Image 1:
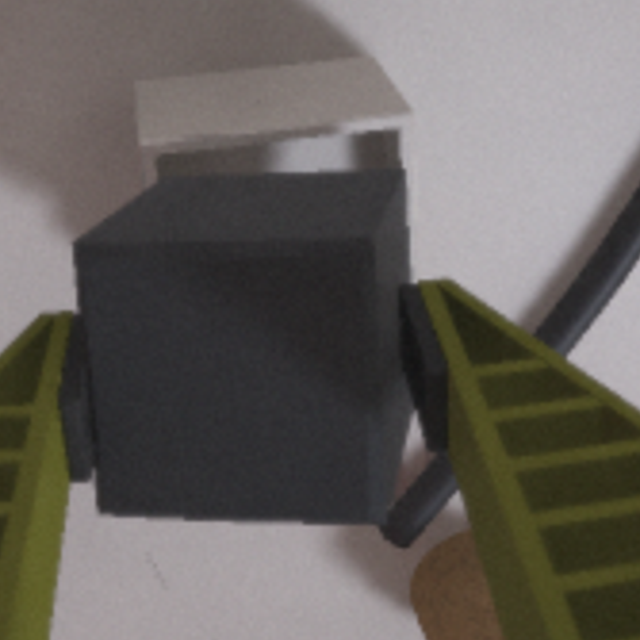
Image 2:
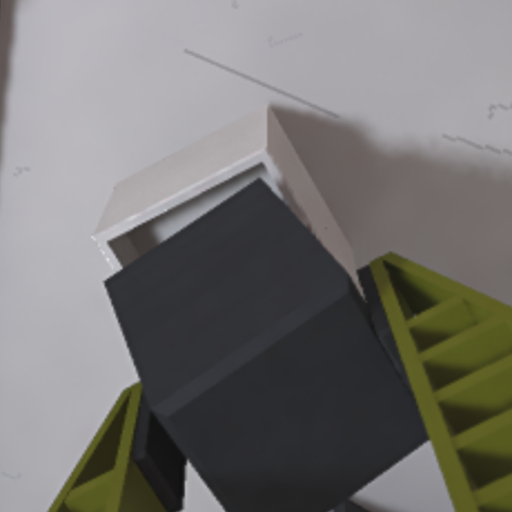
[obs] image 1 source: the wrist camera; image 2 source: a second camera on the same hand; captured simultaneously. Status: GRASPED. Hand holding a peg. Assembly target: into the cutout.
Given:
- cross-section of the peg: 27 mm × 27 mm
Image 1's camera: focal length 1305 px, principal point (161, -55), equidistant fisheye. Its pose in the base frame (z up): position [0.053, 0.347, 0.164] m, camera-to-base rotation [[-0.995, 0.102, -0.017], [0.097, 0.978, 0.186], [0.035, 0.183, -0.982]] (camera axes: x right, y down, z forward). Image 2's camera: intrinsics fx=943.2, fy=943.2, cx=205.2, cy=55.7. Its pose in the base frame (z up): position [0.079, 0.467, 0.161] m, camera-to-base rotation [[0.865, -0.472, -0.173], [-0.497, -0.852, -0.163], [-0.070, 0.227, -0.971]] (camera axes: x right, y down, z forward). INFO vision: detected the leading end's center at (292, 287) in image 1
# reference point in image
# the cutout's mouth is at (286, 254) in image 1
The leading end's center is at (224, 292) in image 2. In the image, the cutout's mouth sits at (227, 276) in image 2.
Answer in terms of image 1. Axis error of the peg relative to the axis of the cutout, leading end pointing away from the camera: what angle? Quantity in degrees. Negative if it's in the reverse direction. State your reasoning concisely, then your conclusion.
Leading end at (292, 287)
30 mm back along its center line: (235, 377)
If it were straight, that would be at (334, 426)
The difference has a component of 65.2 px nearer to the camera
At about 9.21 px/mm, that's 65.2 / 9.21 = 7.1 mm
Its tail end leans asin(7.1 / 30) = 14° that way, so its leading end points further from the camera
So: 14

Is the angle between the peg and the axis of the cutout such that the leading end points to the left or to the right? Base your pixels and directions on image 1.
Right

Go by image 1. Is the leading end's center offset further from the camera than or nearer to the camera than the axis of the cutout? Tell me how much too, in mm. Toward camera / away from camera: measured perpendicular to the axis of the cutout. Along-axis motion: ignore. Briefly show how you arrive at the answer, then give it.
Image 1: leading end at (292, 287), cutout at (286, 254)
Image 2: leading end at (224, 292), cutout at (227, 276)
Let g be the gap along the axis, d the offset away from image 1's camera, and s the offset to the right in image 1
s ≈ -0.5 mm
In image 1 it looks 3.9 mm out along the axis: 0.43 g + 0.9 d = 3.9
In image 2 it looks 2.4 mm out along the axis: 0.44 g - 0.62 d + 0.65 s = 2.4
Solving: g = 7.4 mm, d = 0.8 mm
So: 0.8 mm further

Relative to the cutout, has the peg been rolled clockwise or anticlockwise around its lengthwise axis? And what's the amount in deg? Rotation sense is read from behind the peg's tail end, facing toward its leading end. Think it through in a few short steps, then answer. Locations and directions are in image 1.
Across its leading end, its midline runs from (186, 288) to (402, 285)
Matched to the cutout, that would run from (186, 288) to (402, 285)
So it's rolled about 0°
So: 0 degrees

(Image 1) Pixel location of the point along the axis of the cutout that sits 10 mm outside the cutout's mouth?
(297, 290)

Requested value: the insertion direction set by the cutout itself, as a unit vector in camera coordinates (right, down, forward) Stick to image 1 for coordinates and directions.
[-0.04, -0.18, 0.98]

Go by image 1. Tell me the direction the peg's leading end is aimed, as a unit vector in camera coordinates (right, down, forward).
[0.27, -0.02, 0.96]

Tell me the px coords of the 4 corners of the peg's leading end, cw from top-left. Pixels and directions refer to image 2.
(113, 278), (254, 184), (327, 304), (195, 395)

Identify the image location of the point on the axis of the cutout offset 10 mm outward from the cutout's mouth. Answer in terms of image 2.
(224, 306)

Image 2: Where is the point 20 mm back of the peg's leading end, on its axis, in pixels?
(268, 364)

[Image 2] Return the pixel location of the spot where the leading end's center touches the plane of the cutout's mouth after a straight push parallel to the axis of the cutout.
(226, 270)

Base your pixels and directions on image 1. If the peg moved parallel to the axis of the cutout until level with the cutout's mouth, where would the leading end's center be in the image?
(284, 261)

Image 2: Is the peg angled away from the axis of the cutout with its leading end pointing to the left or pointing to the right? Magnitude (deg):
20 degrees left
